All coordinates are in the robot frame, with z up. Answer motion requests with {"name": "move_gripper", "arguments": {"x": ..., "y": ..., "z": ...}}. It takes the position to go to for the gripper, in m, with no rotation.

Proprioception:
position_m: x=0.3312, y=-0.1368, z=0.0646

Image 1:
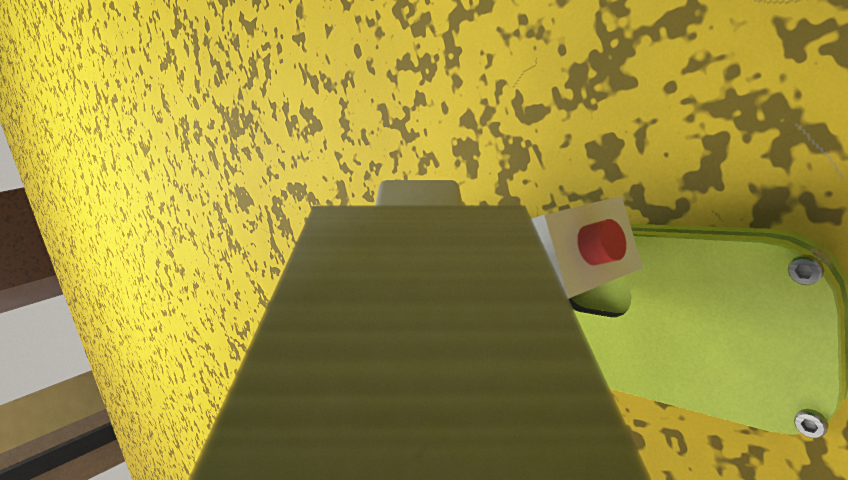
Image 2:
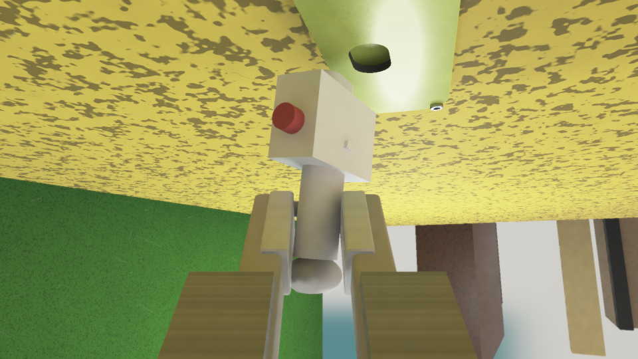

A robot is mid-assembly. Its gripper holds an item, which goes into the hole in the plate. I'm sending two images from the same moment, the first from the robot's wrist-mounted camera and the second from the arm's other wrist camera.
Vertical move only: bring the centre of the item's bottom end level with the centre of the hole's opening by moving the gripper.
{"name": "move_gripper", "arguments": {"x": 0.3312, "y": -0.1368, "z": 0.0584}}
